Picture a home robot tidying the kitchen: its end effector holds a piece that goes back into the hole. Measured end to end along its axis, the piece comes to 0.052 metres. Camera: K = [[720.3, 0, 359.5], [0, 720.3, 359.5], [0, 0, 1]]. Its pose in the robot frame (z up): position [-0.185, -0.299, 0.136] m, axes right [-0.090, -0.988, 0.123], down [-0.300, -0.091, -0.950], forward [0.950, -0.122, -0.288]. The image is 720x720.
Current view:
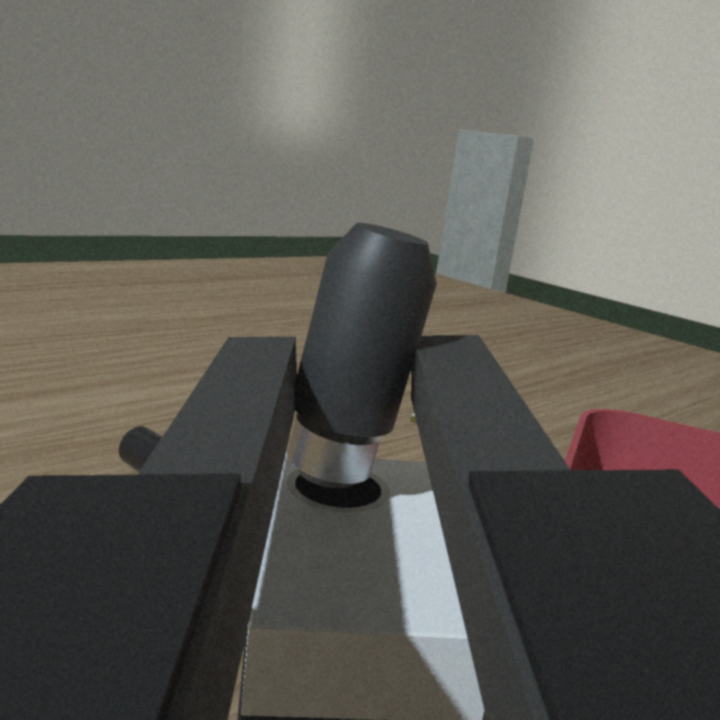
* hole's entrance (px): [338, 486]
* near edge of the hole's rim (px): [336, 507]
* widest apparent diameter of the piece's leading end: 60 px
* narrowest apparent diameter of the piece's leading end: 27 px
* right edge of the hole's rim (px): [381, 491]
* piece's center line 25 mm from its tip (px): [356, 362]
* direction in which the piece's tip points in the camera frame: [-0.26, 0.92, 0.29]
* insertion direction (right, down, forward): [-0.12, 0.95, 0.29]
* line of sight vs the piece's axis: 64°
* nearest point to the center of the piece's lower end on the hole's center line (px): [340, 467]
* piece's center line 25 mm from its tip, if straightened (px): [339, 359]
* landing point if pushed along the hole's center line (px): [323, 491]

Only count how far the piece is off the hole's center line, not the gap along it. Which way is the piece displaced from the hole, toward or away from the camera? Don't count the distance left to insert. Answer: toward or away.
toward

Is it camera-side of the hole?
Yes.

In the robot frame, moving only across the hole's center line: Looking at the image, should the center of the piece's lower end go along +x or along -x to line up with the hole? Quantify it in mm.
3.1 mm +x

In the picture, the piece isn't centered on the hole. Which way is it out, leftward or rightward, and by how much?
Leftward, 3.0 mm

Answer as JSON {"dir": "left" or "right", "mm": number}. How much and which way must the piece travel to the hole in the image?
{"dir": "right", "mm": 3.0}

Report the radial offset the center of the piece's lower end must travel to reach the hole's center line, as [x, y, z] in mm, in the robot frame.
[3.1, -3.3, 0.0]

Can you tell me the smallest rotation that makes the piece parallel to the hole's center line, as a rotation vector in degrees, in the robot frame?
[-8, 1, 0]

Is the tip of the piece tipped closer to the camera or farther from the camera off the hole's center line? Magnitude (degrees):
0°
